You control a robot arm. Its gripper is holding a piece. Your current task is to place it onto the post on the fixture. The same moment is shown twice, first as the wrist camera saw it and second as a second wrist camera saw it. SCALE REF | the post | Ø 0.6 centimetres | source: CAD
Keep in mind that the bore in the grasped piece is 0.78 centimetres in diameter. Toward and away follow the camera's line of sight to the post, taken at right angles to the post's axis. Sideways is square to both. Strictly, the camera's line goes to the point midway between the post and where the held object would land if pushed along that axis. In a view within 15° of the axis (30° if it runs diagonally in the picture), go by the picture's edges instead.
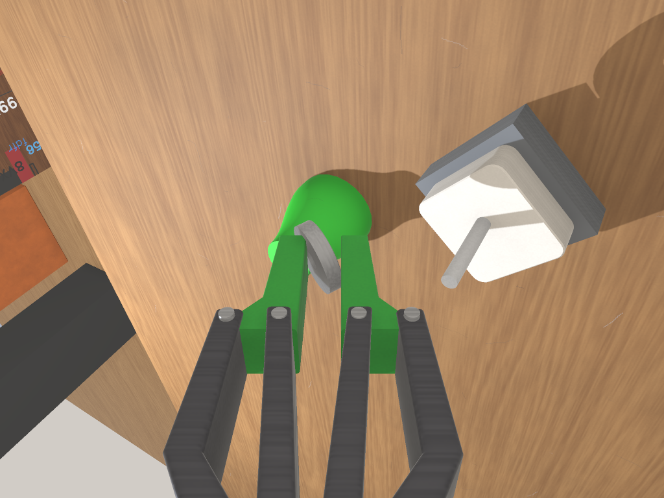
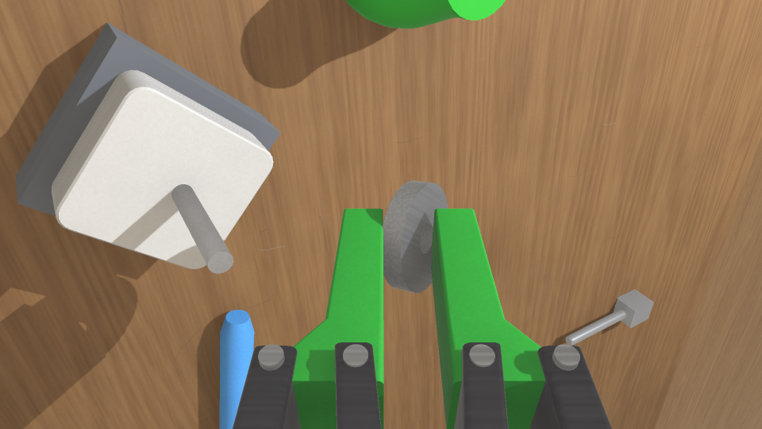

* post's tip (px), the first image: (449, 281)
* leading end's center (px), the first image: (325, 253)
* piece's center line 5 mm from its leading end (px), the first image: (313, 259)
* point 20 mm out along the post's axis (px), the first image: (426, 320)
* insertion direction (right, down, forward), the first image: [0.51, -0.60, 0.62]
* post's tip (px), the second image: (220, 262)
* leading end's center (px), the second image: (406, 234)
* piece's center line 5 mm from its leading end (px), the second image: (424, 237)
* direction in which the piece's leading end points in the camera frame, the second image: [-0.87, -0.14, 0.48]
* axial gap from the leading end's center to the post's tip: 10.5 mm
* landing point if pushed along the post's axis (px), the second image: (385, 215)
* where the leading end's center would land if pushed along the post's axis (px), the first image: (339, 237)
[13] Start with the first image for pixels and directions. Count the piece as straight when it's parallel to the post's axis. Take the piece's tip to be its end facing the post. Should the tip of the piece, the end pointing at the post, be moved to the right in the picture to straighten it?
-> No
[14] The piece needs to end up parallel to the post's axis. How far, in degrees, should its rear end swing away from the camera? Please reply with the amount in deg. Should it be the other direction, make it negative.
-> -20.6
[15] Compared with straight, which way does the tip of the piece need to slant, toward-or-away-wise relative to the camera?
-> Away from the camera
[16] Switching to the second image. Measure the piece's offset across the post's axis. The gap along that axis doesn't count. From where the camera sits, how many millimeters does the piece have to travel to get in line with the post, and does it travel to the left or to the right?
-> 38.9 mm, to the left
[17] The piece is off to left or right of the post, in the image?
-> Right
